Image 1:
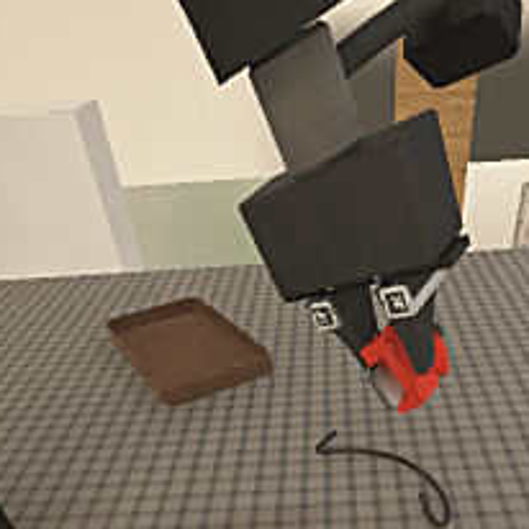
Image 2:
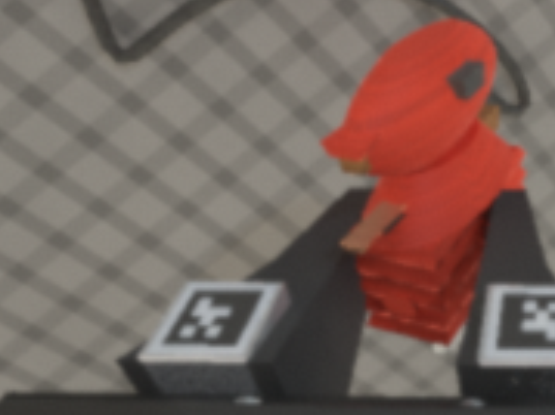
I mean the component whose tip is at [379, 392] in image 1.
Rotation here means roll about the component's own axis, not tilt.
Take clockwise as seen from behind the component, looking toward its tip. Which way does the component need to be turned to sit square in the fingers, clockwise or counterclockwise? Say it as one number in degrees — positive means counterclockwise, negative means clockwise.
+19

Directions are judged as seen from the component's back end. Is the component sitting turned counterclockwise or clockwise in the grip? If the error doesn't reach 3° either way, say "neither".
Clockwise

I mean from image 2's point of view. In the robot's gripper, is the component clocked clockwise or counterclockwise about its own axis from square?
Clockwise
